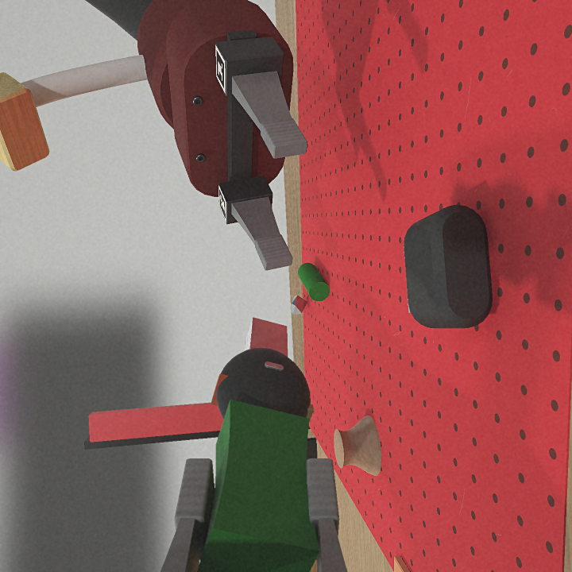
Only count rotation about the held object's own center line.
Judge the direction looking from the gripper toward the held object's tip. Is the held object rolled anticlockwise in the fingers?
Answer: No
